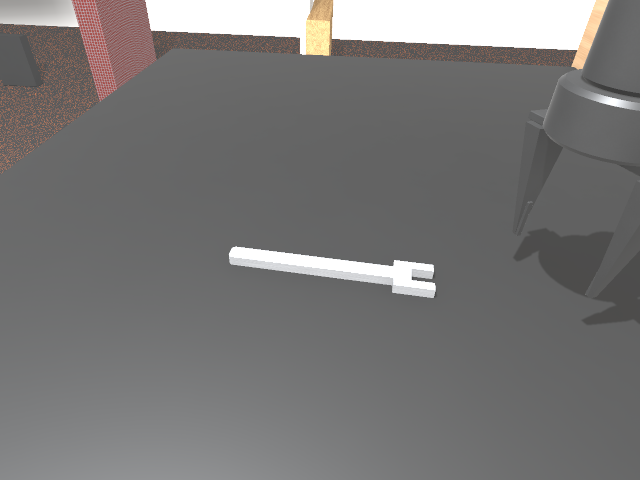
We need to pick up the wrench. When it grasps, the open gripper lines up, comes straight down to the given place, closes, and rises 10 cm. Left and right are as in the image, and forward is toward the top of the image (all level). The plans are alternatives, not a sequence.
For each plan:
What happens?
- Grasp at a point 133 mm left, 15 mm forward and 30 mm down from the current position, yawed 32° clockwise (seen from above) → It's held firmly, and lifts cleanly.
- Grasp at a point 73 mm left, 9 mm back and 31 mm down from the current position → A finger hits the wrench on the way in.
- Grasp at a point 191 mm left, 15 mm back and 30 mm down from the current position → A finger hits the wrench on the way in.
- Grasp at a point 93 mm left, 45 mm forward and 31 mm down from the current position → It swings in the fingers, since they grip too far from its center of mass.
